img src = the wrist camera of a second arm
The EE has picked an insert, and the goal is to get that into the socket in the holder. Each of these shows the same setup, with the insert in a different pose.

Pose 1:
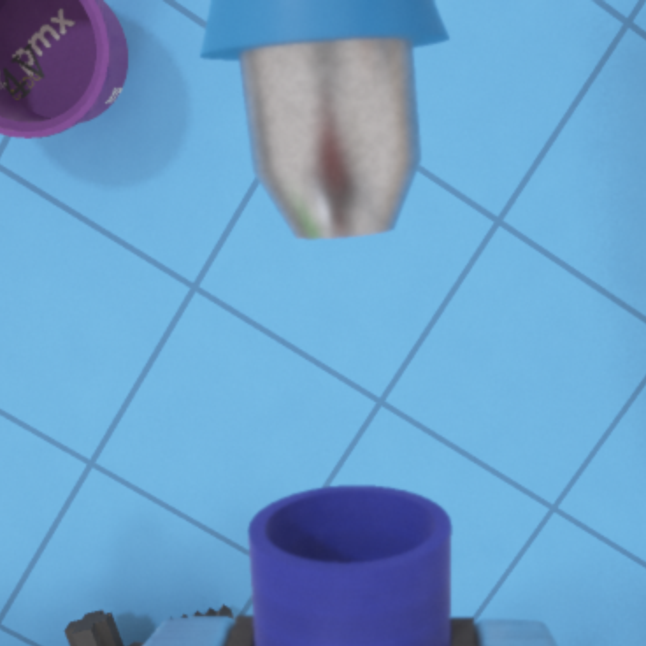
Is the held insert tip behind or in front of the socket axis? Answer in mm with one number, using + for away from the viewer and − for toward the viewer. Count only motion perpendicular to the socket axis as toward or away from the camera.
-0.2
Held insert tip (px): (344, 232)
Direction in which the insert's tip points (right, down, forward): [0.07, 0.95, 0.29]

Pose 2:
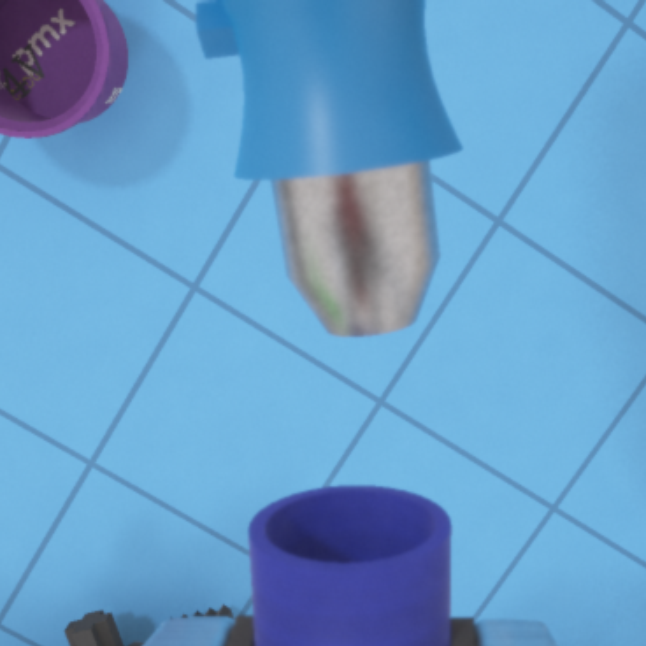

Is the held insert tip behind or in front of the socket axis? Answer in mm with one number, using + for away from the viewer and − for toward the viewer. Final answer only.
4.2
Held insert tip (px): (371, 324)
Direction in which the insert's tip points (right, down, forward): [0.11, 0.93, 0.35]

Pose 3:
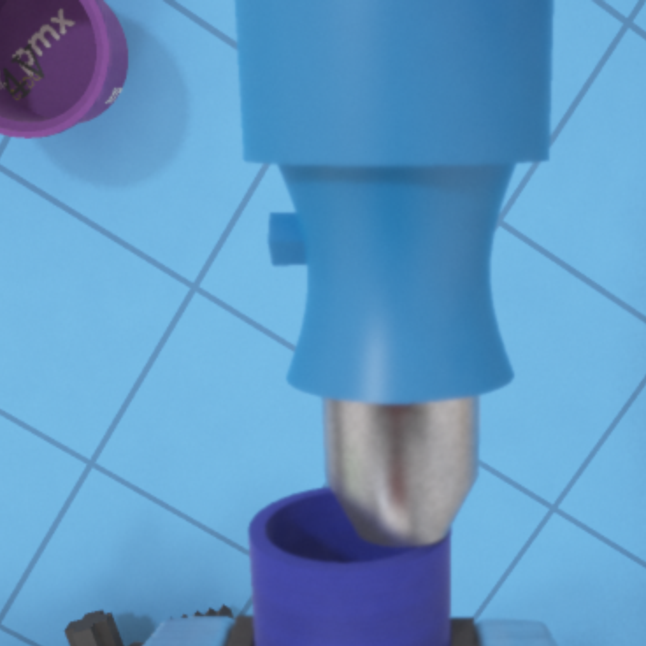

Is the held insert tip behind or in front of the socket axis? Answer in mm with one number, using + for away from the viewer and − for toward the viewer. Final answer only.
-2.1
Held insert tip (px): (402, 529)
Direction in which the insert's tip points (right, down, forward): [0.00, 0.96, 0.29]

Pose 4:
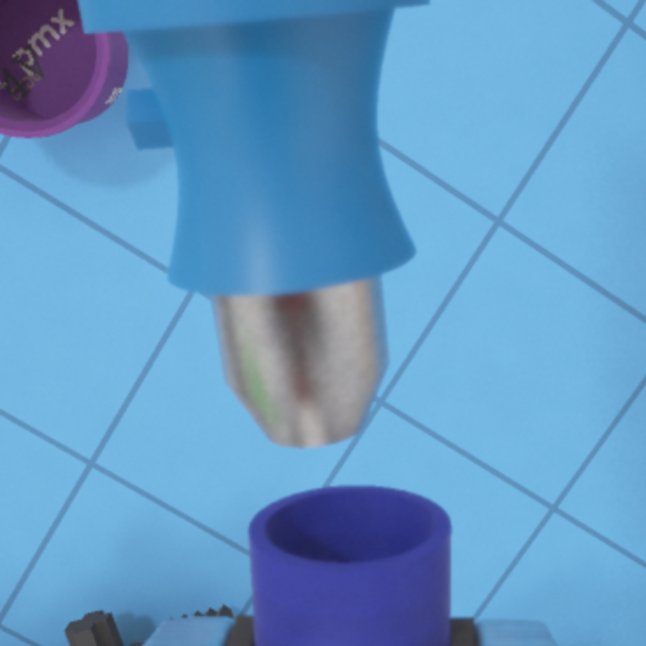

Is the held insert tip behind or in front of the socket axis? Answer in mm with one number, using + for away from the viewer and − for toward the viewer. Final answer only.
-3.9
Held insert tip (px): (315, 428)
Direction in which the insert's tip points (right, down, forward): [0.07, 0.92, 0.39]

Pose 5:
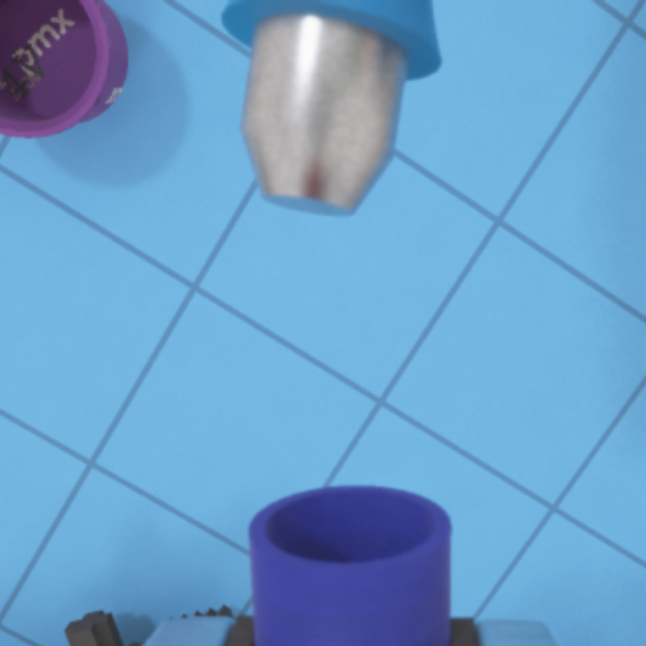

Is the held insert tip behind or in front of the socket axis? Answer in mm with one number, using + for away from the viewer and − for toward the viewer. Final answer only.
7.0
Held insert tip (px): (308, 205)
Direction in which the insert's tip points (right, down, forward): [-0.16, 0.99, 0.04]

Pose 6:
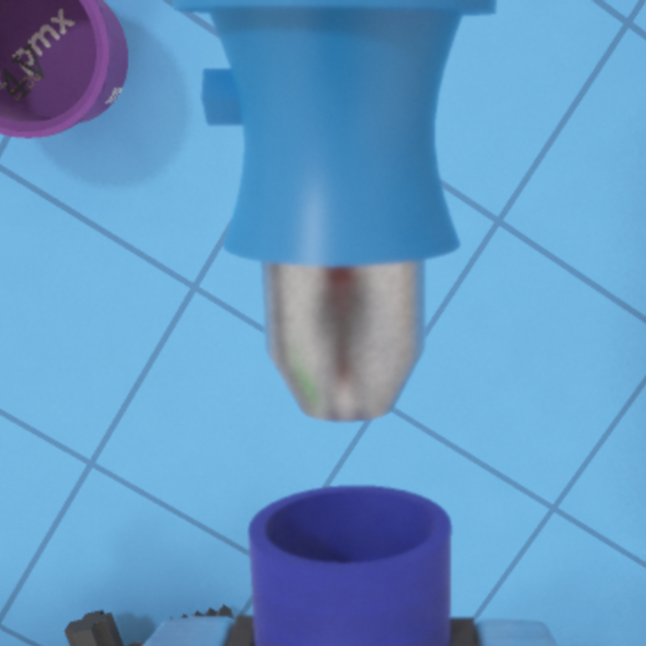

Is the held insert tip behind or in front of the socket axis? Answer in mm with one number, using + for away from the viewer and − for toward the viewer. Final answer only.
0.0
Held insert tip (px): (347, 406)
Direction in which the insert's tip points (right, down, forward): [-0.01, 0.94, 0.35]

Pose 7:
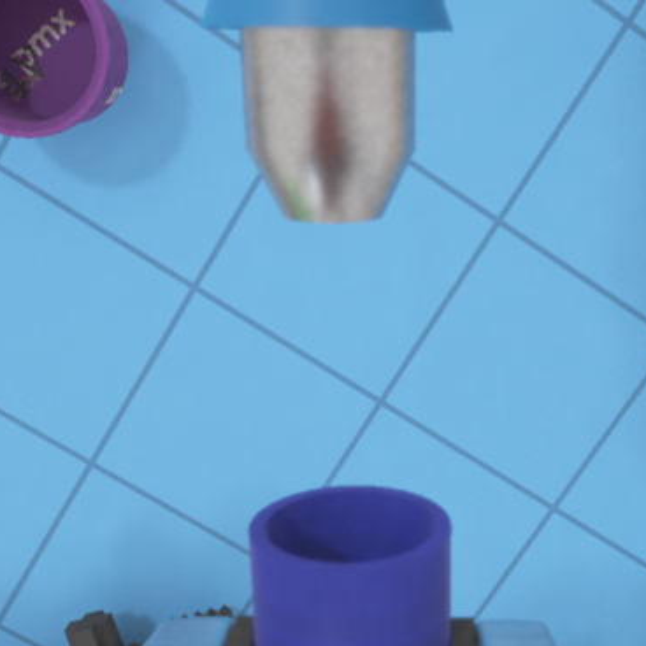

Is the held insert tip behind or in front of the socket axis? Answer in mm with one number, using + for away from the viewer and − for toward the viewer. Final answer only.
0.2
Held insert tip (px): (333, 215)
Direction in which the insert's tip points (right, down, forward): [-0.01, 0.94, 0.35]

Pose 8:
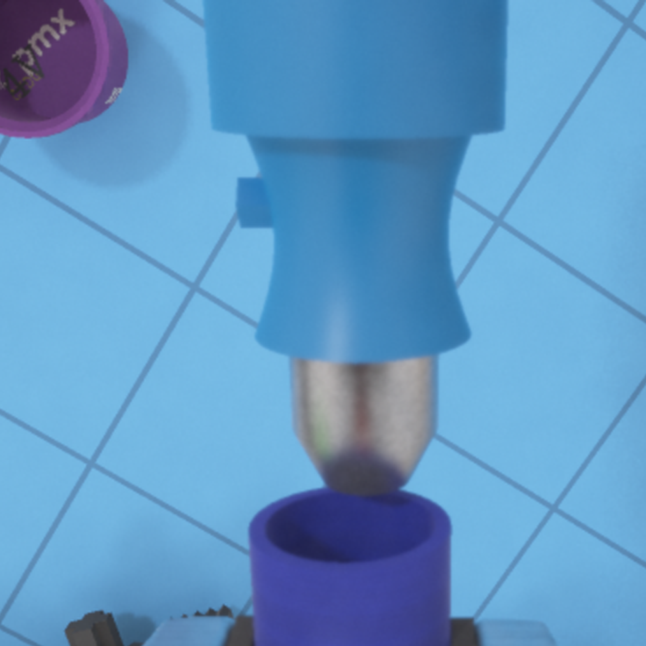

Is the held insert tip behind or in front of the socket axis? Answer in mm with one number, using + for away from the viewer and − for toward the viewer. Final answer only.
4.5
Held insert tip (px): (366, 478)
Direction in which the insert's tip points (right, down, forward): [-0.01, 0.94, 0.35]
